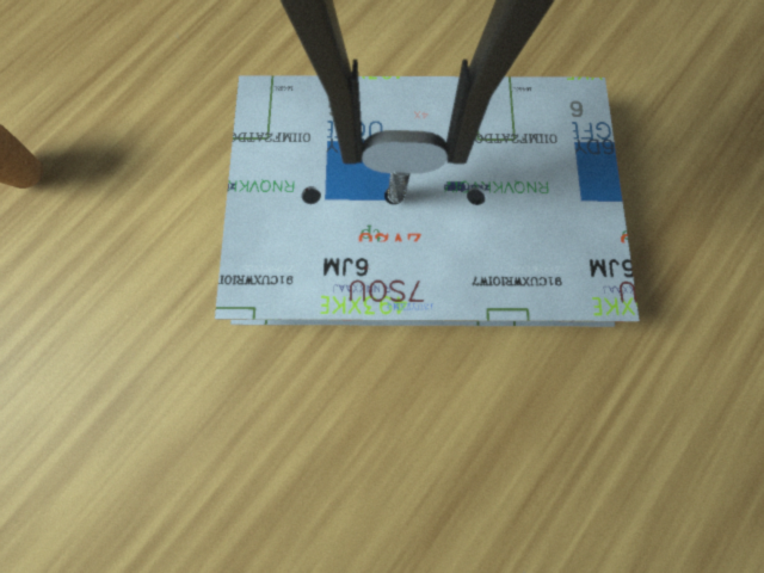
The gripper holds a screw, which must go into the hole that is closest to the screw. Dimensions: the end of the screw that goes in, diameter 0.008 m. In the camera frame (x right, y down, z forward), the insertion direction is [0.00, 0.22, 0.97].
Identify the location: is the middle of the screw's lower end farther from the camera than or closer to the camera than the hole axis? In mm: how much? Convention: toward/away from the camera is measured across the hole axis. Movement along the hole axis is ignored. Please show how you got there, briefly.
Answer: Tip at (396, 195), hole at (393, 195)
Gap along the axis ≈ 2.3 mm
Pushed straight in, it lands at (396, 197)
Its miss has a component of 1.5 px closer to the camera
Scale that way ≈ 2.01 px/mm
Offset = 1.5 / 2.01 = 0.7 mm
Answer: Closer, 0.7 mm

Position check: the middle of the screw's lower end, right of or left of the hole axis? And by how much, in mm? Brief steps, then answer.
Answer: Tip at (396, 195), hole at (393, 195)
Gap along the axis ≈ 2.3 mm
Pushed straight in, it lands at (396, 197)
Its miss has a component of 2.3 px right
Scale that way ≈ 2.17 px/mm
Offset = 2.3 / 2.17 = 1.1 mm
Answer: Right, 1.1 mm

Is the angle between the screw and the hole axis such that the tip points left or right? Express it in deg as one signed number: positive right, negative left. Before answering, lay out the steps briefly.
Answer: Tip at (396, 195)
30 mm back along its center line: (402, 161)
If it were straight, that would be at (398, 160)
The difference has a component of 4.0 px right
At about 2.62 px/mm, that's 4.0 / 2.62 = 1.5 mm
Its top leans asin(1.5 / 30) = 3° that way, so its tip points left
Answer: -3

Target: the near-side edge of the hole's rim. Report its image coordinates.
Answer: (393, 204)

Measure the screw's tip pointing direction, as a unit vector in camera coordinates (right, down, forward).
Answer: [-0.05, 0.20, 0.98]

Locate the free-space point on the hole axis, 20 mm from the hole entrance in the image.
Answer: (395, 174)

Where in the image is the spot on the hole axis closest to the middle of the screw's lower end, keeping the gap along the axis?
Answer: (394, 193)
